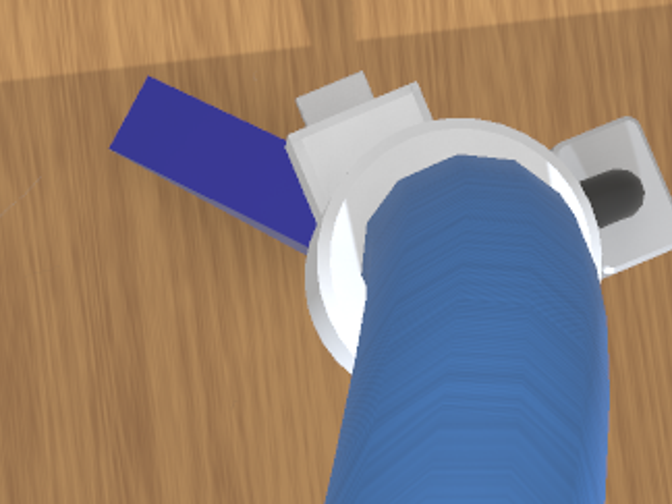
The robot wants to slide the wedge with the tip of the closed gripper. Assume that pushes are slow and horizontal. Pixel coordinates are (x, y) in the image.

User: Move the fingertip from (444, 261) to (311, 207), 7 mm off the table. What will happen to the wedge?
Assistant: It slides along with almost no turn.
